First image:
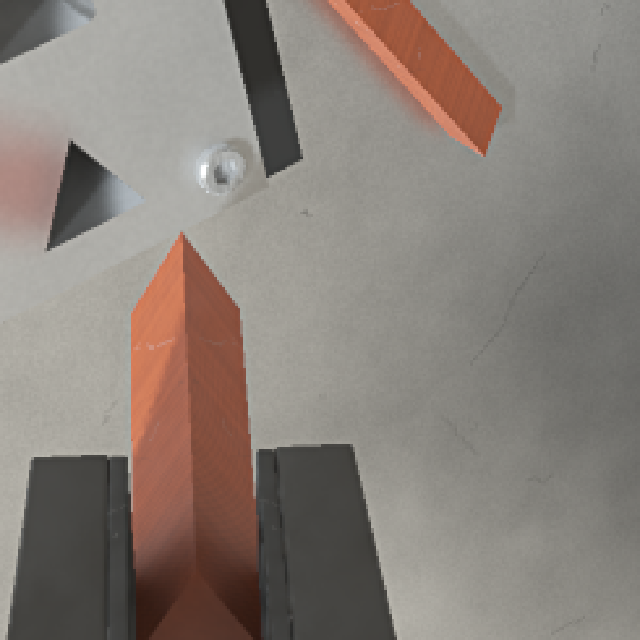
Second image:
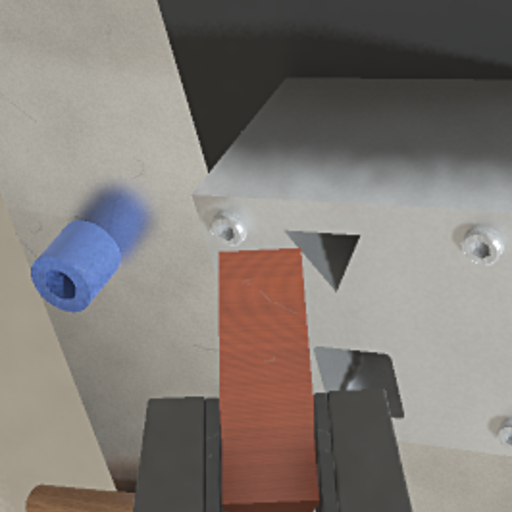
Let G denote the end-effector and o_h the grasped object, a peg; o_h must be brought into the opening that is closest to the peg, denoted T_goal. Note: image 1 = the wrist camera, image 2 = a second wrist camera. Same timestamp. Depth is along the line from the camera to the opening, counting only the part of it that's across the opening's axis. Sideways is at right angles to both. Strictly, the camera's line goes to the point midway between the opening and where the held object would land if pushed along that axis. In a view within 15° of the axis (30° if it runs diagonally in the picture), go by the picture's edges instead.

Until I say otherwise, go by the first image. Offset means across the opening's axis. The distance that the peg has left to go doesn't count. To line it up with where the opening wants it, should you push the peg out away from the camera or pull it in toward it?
Pull in
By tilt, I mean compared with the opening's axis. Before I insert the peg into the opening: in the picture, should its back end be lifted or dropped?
Lifted
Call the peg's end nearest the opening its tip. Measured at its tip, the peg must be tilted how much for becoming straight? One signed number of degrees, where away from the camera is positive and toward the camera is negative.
-14°
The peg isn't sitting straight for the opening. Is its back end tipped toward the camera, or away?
Toward
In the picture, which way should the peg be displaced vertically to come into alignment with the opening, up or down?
Up
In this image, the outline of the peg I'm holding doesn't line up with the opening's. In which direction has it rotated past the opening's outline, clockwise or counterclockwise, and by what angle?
Clockwise, 11°.
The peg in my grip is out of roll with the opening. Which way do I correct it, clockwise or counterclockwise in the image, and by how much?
Counterclockwise, by 11°.
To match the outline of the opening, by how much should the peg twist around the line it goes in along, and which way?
Anticlockwise, 11°.
